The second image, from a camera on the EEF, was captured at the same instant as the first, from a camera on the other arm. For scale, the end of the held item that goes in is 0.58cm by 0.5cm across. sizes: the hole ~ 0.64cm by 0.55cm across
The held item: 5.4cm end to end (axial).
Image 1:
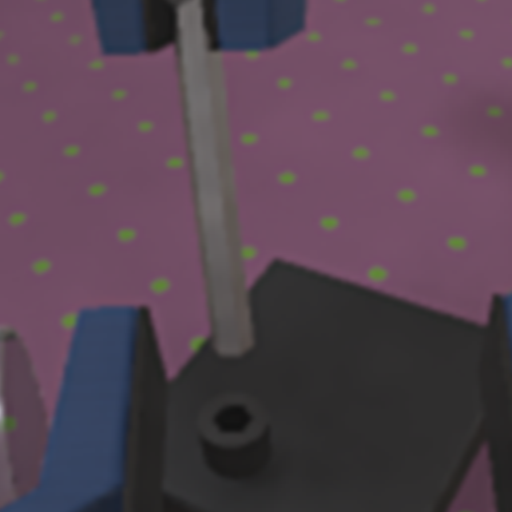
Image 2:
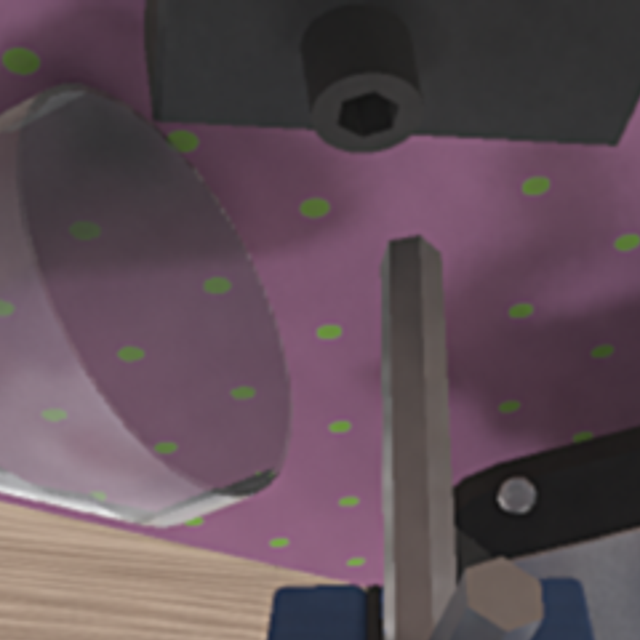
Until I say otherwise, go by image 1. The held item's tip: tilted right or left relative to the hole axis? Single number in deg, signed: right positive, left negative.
1
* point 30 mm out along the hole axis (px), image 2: (415, 392)
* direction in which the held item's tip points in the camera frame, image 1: [0.04, 0.85, 0.52]
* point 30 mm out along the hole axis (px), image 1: (212, 267)
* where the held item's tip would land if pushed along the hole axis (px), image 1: (242, 422)
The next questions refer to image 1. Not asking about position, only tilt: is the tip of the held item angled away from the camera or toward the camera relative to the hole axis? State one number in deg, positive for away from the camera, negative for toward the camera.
-16
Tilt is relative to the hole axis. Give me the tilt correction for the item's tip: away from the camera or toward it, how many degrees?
Away from the camera, 16°
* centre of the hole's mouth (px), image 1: (232, 419)
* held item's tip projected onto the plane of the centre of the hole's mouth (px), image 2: (386, 115)
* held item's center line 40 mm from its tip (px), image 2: (420, 609)
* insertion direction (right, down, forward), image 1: [-0.03, 0.68, 0.73]
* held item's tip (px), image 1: (233, 348)
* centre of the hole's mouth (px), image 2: (368, 115)
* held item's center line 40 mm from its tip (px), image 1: (199, 66)
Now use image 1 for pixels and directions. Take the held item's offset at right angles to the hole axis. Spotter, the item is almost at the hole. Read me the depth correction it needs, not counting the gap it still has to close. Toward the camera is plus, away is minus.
-0.9 mm
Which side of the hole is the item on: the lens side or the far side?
the lens side
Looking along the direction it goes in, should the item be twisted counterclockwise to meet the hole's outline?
Yes.
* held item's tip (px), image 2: (410, 256)
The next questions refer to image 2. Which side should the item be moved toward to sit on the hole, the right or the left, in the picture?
left
